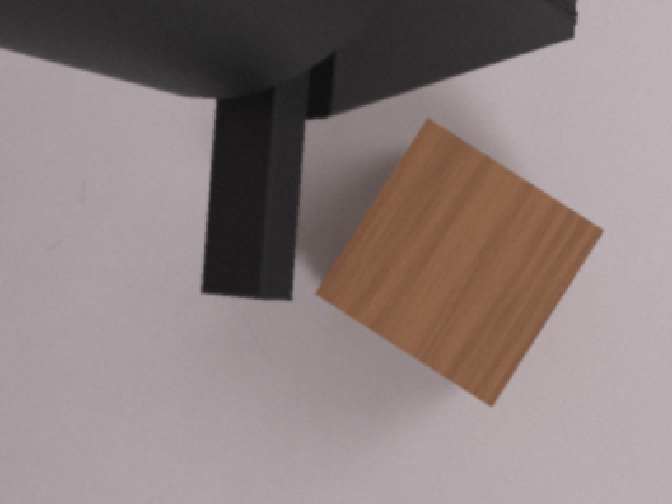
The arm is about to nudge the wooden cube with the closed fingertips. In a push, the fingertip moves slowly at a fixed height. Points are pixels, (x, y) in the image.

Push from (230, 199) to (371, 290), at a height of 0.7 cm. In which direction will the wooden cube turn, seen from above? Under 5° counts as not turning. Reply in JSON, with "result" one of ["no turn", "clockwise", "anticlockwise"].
{"result": "anticlockwise"}
